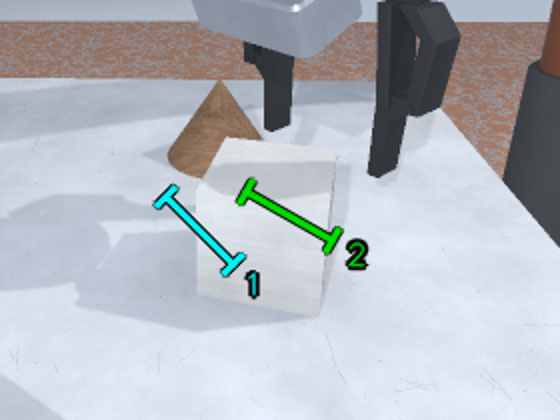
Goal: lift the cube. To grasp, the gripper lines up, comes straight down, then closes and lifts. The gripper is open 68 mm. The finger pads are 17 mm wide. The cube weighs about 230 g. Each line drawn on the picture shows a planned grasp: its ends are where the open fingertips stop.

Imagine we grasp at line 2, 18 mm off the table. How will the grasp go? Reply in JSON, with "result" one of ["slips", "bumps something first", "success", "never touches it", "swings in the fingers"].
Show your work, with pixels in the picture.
Open fingertips: (246, 191) and (332, 240)
Way in: a finger hits the cube at (334, 170).
Answer: {"result": "bumps something first"}
